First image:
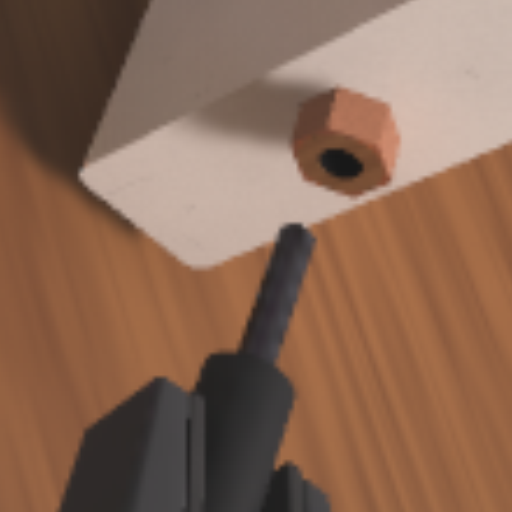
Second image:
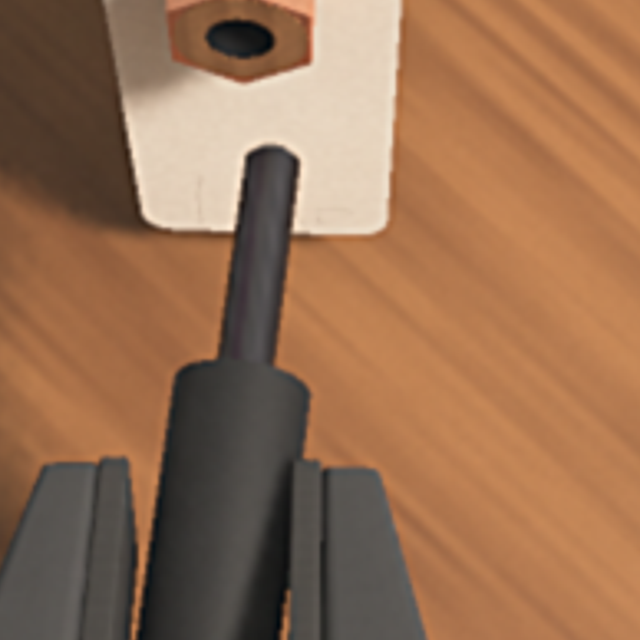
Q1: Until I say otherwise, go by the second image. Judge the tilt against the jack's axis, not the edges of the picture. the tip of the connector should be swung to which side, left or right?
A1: left
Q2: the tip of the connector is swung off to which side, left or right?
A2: right
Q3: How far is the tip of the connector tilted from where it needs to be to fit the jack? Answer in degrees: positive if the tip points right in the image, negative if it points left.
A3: +4.0°
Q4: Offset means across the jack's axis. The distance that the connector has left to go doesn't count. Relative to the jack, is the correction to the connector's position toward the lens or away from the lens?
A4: Toward the lens
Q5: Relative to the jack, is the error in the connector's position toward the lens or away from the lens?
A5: Away from the lens
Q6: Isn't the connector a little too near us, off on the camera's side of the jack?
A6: No
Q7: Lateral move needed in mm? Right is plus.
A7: -2.7 mm
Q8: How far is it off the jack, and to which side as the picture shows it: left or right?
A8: 2.7 mm to the right
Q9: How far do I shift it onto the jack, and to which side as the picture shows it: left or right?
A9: 2.7 mm to the left
